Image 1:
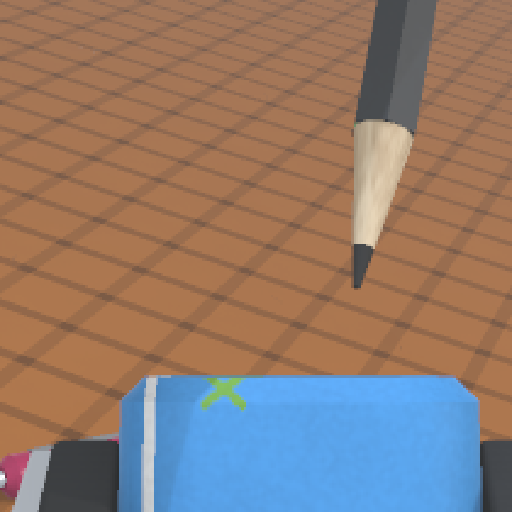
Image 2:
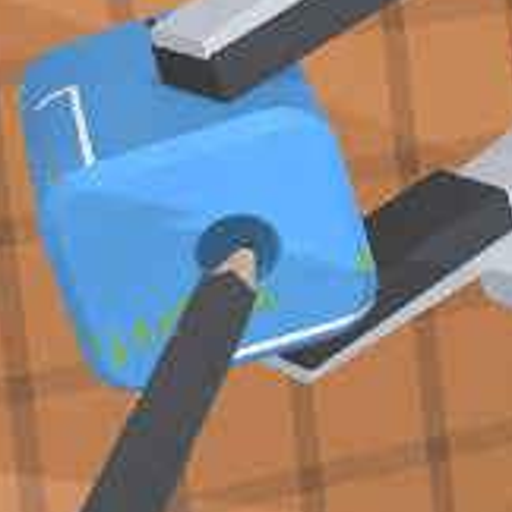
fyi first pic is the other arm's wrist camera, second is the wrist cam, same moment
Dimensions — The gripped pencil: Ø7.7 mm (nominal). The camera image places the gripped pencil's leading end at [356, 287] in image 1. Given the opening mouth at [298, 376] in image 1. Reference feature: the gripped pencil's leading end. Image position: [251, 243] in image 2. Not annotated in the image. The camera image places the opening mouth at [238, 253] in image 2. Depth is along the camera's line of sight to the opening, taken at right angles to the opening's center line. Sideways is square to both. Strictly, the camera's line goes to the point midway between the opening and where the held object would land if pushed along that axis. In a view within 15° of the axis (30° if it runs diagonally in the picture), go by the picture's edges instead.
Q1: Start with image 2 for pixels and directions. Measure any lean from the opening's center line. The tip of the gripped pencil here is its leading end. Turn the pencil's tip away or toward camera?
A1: toward
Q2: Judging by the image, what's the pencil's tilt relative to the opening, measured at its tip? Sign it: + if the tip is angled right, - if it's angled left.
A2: 16°
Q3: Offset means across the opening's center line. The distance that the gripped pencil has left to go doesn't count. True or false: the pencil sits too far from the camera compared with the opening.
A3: False
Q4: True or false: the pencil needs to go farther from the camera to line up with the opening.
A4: True
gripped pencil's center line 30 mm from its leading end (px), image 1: [400, 37]
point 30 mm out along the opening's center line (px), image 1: [297, 90]
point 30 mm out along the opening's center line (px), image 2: [280, 375]
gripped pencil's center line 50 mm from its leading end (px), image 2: [167, 420]
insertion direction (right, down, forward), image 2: [-0.02, -0.39, 0.92]
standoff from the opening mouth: 9 mm
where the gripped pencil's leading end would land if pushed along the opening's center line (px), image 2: [239, 210]
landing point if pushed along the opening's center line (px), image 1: [357, 376]
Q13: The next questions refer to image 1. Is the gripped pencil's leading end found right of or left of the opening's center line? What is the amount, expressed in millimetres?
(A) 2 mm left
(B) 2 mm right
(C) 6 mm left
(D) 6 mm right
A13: D
